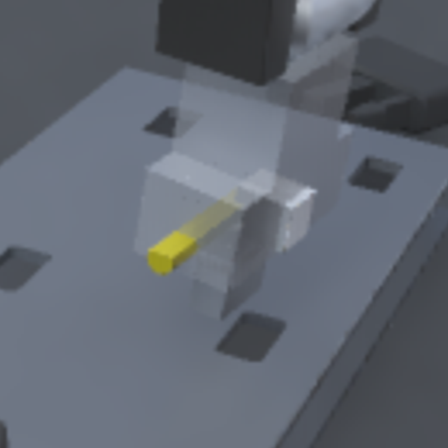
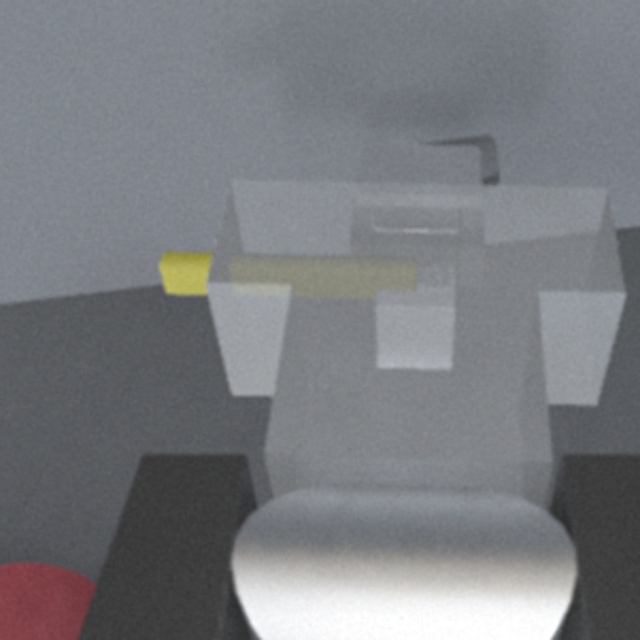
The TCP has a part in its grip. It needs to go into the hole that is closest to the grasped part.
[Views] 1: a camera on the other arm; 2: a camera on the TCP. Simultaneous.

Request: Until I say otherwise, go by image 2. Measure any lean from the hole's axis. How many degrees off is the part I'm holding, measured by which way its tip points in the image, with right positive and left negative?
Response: 2°

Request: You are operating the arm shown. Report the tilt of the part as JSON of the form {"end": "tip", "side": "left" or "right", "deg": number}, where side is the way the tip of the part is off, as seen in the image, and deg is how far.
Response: {"end": "tip", "side": "right", "deg": 2}

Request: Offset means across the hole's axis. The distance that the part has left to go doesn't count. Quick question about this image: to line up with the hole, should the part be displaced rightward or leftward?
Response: It should be displaced rightward.

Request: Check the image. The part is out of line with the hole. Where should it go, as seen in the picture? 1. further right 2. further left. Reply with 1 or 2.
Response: 1

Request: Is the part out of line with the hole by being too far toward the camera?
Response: Yes

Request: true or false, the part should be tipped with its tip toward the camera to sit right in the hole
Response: false

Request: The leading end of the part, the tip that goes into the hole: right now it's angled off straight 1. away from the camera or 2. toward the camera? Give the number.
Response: 2

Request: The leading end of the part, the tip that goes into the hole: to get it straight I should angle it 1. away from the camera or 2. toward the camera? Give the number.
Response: 1

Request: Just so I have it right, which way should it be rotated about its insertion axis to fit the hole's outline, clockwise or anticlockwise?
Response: Anticlockwise

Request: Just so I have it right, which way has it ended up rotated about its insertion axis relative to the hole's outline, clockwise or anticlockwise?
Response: Clockwise

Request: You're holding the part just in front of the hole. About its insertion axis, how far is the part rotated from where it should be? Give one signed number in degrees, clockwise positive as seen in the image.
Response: +9°
